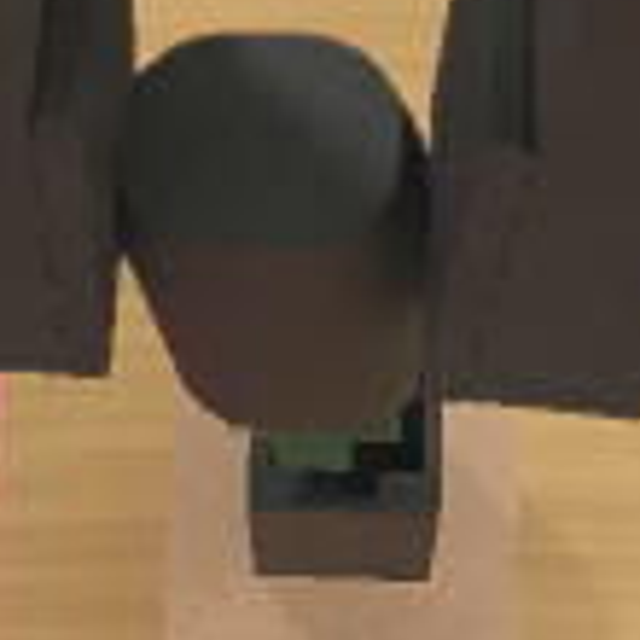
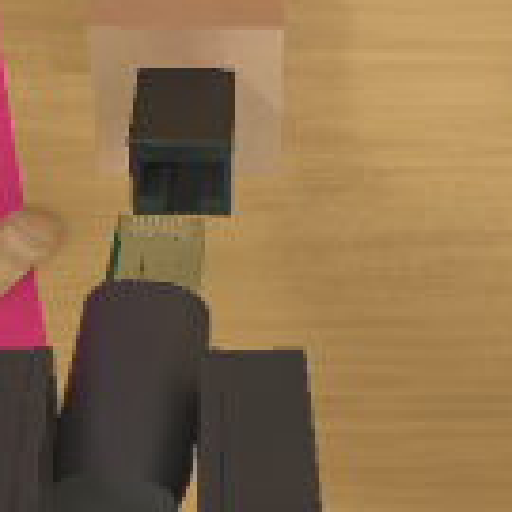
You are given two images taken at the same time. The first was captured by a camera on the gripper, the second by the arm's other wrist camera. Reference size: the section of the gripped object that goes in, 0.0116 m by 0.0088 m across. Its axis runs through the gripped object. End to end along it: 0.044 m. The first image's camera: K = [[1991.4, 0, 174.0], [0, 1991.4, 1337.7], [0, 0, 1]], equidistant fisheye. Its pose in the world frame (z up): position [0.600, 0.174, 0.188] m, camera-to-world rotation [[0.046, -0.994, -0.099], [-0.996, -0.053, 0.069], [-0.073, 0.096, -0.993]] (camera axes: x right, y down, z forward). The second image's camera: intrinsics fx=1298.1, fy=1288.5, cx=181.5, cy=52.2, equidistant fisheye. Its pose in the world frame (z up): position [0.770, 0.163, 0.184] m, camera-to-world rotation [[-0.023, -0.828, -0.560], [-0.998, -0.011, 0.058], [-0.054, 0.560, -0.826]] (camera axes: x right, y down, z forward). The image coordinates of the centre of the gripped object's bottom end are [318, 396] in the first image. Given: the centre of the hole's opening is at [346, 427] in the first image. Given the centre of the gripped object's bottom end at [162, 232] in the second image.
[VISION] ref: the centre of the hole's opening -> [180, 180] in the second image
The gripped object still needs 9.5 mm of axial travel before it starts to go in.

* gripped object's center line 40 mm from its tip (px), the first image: [265, 167]
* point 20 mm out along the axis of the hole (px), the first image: [348, 322]
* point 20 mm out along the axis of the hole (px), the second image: [172, 279]
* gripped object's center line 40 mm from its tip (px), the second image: [120, 477]
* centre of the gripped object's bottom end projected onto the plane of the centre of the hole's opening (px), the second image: [166, 187]
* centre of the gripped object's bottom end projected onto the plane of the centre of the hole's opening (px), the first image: [319, 442]
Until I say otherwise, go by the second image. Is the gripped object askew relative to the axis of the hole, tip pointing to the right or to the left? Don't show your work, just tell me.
right
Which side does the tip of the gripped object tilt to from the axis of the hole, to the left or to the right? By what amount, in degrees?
right, 3°
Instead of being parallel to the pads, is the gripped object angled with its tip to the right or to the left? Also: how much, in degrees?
right, 6°
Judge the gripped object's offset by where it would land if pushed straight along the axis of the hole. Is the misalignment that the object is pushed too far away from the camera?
Yes
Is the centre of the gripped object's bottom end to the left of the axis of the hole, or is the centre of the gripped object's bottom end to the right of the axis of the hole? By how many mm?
left, 1.8 mm
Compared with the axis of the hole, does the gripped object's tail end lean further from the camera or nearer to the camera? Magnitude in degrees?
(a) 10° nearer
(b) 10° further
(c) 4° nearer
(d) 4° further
d
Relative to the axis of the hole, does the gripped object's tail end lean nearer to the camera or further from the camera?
further
